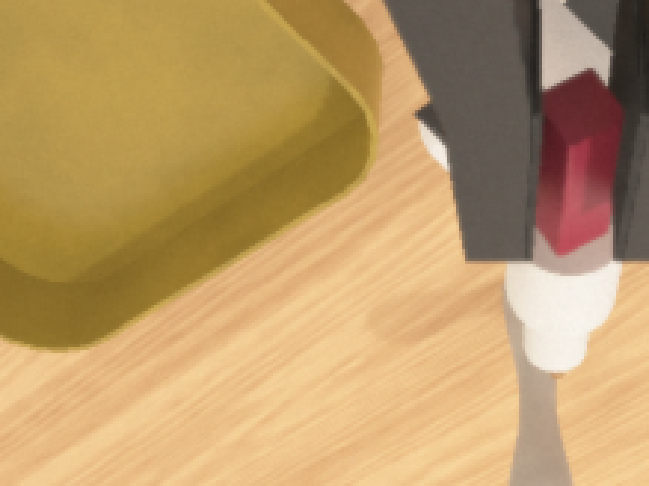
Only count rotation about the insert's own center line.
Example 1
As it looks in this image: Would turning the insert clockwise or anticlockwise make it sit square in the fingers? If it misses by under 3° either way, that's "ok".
clockwise
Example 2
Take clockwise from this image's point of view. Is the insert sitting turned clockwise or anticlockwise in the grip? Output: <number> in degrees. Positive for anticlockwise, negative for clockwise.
31
